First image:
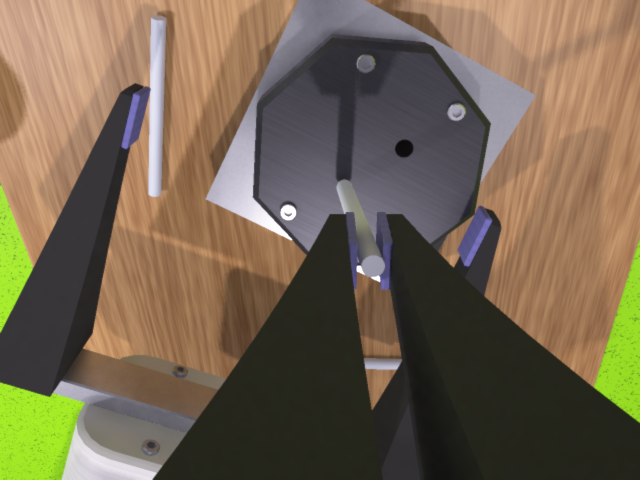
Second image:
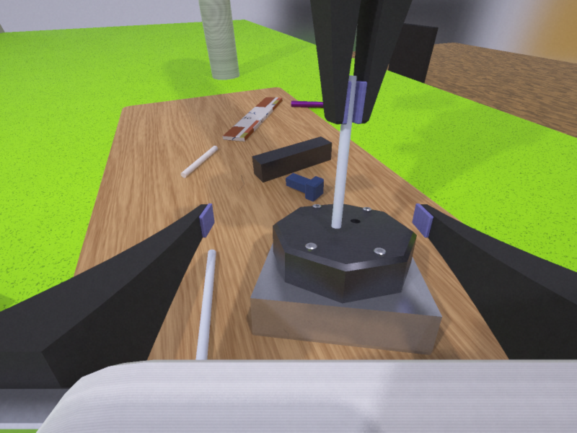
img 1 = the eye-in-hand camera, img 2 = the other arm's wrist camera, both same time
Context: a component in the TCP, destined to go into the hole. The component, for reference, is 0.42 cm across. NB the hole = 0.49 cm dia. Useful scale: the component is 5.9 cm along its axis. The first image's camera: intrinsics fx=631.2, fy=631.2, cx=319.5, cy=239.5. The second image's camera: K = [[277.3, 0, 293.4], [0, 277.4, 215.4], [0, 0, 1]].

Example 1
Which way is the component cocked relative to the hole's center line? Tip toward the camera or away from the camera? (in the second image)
toward
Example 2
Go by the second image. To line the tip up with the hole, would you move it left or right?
right
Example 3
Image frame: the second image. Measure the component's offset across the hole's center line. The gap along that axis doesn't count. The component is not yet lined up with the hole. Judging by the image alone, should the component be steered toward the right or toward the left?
Toward the right
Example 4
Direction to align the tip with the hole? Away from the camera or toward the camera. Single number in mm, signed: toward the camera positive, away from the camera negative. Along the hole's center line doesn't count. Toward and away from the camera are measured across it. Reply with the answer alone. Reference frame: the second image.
-16.4
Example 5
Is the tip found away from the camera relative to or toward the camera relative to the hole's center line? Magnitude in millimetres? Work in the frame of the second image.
toward, 16.4 mm
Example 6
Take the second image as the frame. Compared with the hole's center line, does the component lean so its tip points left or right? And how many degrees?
left, 1°
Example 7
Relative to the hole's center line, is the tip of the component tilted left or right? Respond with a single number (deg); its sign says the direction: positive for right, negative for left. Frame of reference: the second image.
-1
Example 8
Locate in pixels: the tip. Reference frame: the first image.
(344, 187)
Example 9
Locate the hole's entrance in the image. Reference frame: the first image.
(404, 148)
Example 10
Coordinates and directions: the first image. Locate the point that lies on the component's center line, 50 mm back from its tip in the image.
(367, 250)
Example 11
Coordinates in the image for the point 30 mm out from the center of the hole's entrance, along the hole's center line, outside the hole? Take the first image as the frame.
(421, 180)
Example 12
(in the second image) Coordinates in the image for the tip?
(336, 226)
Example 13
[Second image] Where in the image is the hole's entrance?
(355, 221)
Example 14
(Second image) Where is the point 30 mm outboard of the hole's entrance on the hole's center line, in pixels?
(362, 159)
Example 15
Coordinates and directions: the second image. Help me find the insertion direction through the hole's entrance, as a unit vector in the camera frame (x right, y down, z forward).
[-0.01, 0.92, 0.40]
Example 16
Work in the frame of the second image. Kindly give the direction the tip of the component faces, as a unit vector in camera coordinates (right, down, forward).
[-0.04, 0.94, 0.34]
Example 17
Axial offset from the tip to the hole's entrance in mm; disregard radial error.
3.7 mm
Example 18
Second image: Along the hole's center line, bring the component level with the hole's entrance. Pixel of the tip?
(335, 234)
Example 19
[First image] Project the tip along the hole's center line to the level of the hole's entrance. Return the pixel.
(343, 183)
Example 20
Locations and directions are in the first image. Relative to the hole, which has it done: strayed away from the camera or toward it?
away
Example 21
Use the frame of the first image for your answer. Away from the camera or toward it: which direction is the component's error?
Away from the camera.
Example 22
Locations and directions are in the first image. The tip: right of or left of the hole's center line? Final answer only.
left
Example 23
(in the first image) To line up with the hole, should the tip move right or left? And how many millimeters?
right, 17.9 mm
